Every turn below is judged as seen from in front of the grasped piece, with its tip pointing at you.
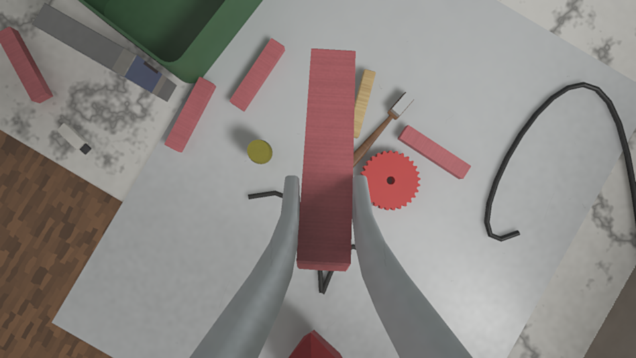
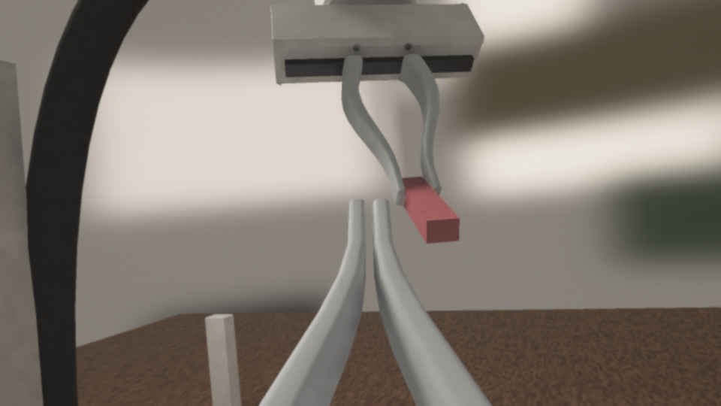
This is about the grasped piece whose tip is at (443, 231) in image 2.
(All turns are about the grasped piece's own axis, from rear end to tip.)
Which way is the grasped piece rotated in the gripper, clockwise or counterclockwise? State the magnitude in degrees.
1.4 deg counterclockwise
